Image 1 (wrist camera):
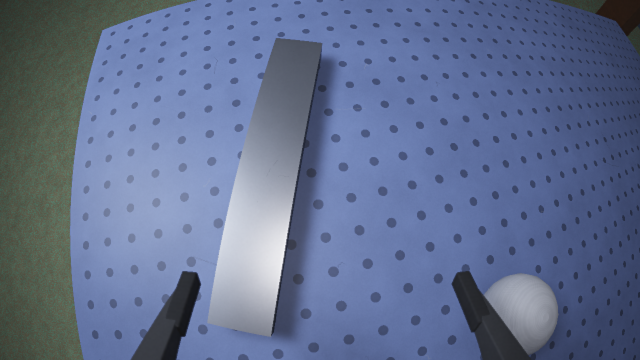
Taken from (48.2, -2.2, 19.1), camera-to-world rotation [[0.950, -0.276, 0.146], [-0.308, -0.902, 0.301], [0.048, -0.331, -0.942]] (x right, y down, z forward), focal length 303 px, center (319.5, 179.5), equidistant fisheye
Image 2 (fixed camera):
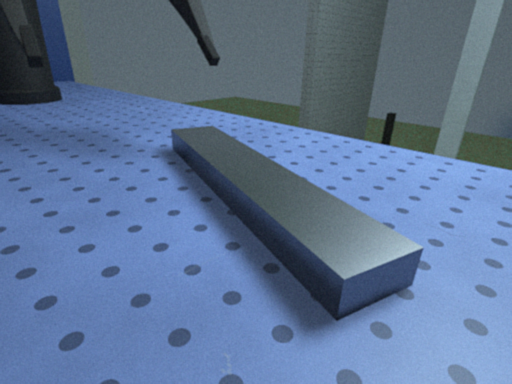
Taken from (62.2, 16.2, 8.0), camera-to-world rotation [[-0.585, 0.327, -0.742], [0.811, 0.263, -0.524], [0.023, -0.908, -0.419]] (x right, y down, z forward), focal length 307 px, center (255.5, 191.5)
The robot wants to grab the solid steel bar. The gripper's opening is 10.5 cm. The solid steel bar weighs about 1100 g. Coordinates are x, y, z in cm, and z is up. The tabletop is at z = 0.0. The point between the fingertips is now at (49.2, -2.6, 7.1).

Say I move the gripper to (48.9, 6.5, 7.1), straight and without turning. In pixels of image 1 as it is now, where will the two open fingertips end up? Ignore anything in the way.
(165, 98) and (372, 98)

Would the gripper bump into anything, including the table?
No.
